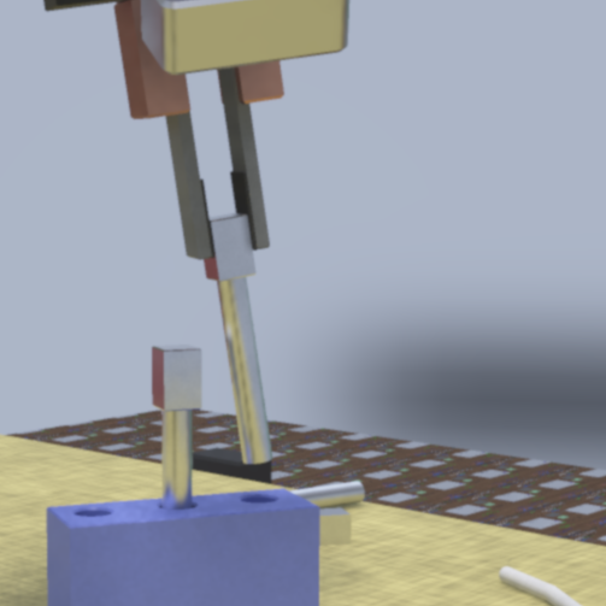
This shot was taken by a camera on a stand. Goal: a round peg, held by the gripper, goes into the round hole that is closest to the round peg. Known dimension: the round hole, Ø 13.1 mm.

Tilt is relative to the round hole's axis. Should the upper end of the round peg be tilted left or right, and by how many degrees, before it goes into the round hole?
Right, 8 degrees

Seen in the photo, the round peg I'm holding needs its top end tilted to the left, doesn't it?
No

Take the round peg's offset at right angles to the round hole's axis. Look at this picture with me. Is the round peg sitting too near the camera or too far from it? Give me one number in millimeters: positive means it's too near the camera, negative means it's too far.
+3.2 mm

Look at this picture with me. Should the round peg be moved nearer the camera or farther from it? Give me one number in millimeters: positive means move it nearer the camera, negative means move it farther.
-3.2 mm

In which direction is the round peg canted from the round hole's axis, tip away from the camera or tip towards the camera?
Away

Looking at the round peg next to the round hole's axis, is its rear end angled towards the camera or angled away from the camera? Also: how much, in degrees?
Towards, 3°
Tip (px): (257, 459)
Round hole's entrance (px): (258, 498)
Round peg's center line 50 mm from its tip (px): (237, 320)
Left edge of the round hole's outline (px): (239, 498)
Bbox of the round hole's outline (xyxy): [239, 494, 276, 502]
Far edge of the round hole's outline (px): (258, 494)
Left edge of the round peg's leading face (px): (243, 461)
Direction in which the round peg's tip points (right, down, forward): [0.15, 0.98, 0.15]
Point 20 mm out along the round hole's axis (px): (258, 442)
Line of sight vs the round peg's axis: 76°
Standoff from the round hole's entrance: 14.6 mm
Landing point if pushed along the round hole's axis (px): (257, 500)
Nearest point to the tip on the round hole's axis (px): (258, 458)
